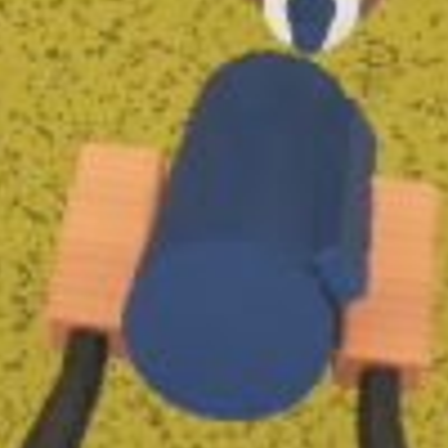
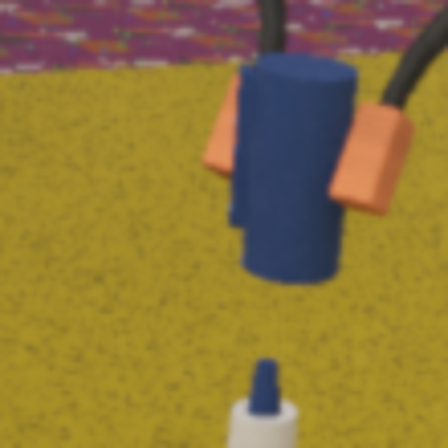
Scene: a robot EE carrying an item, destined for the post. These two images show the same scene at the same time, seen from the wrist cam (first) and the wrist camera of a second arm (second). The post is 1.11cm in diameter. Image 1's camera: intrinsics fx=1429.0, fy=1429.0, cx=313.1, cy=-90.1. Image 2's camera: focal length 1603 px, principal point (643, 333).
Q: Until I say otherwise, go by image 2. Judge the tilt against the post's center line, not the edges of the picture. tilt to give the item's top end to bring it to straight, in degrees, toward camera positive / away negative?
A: -2°
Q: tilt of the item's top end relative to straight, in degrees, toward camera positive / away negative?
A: +2°
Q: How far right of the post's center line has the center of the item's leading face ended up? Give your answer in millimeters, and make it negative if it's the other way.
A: +2.7
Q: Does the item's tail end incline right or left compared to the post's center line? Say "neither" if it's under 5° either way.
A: neither
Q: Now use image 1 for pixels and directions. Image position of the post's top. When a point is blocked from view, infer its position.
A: (307, 39)
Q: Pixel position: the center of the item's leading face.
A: (272, 124)
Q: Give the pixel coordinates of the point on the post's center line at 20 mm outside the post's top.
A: (298, 135)
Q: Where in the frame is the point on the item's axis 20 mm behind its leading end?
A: (246, 242)
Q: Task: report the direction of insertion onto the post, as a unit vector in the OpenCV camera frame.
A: [0.04, -0.33, 0.94]
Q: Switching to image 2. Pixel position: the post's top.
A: (266, 361)
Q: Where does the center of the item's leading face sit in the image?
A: (290, 267)
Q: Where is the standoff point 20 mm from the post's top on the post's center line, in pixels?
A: (273, 240)
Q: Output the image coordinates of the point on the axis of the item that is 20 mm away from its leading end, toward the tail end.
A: (301, 142)
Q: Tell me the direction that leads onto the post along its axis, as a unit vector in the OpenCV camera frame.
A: [-0.13, 0.93, 0.36]
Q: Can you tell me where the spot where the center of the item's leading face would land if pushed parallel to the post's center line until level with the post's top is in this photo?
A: (284, 362)
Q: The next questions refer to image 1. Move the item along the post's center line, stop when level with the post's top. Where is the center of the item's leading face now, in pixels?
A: (283, 49)
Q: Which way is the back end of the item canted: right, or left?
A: It's canted left.
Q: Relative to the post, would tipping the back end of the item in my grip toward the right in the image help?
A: Yes
